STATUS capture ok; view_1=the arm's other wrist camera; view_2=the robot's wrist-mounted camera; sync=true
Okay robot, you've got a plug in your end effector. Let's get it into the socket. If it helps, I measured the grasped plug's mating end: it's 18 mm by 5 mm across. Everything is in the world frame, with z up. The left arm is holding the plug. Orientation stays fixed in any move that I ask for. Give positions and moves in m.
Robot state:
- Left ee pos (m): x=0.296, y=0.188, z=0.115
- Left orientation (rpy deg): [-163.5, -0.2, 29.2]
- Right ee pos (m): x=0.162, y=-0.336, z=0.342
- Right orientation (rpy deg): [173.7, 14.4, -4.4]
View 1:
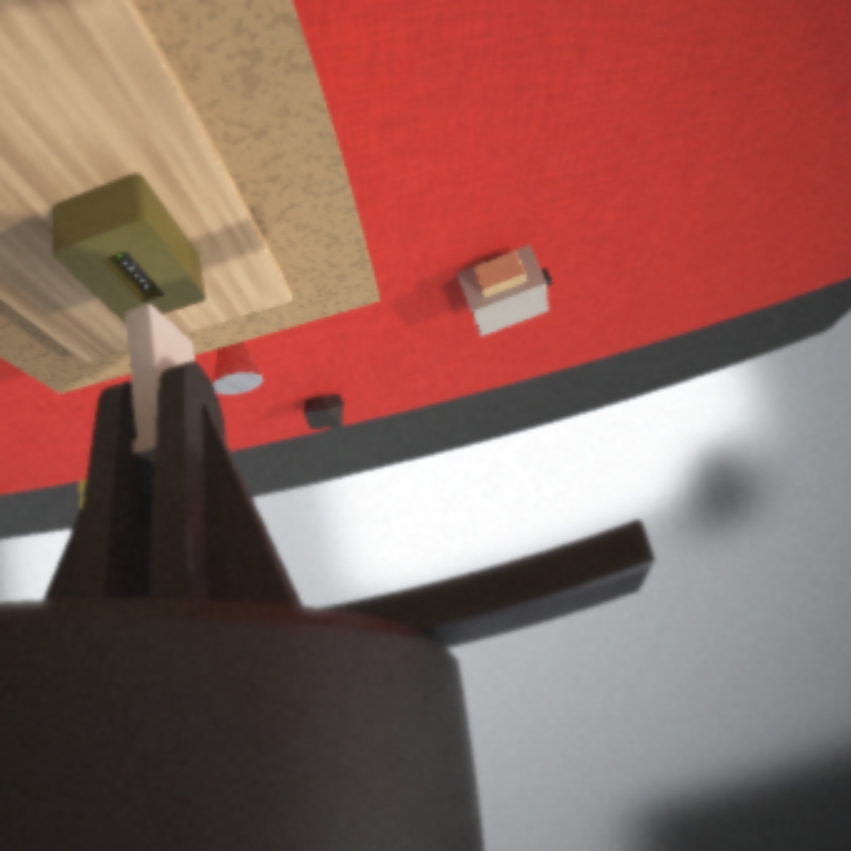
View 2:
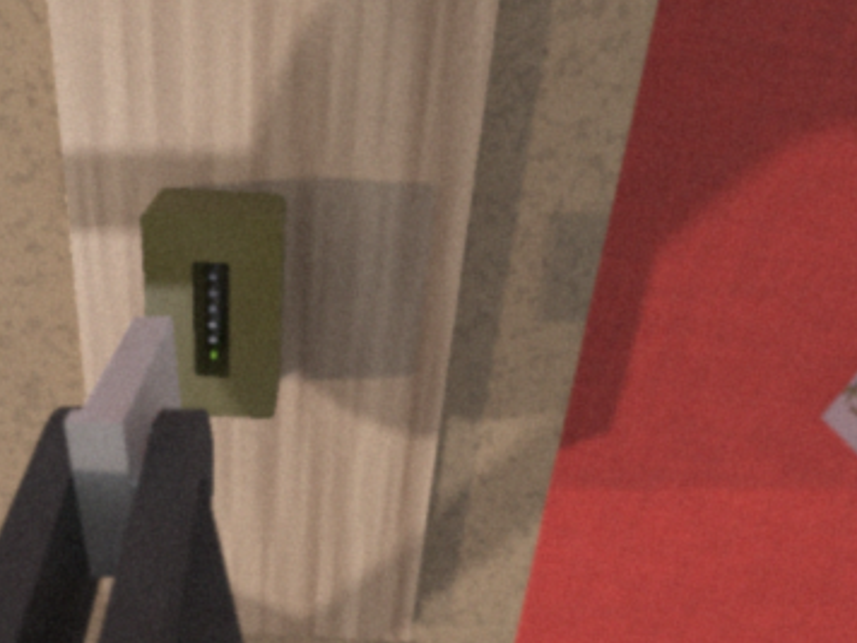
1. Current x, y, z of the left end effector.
x=0.296, y=0.188, z=0.115
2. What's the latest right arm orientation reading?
[173.7, 14.4, -4.4]
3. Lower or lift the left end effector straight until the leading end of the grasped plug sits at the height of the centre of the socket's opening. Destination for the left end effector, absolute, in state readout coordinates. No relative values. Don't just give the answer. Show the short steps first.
Now at x=0.296, y=0.188, z=0.115
Move by x=0.000, y=0.000, z=-0.013
x: 0.296 + 0.000 = 0.296
y: 0.188 + 0.000 = 0.188
z: 0.115 - 0.013 = 0.102
Answer: x=0.296, y=0.188, z=0.102
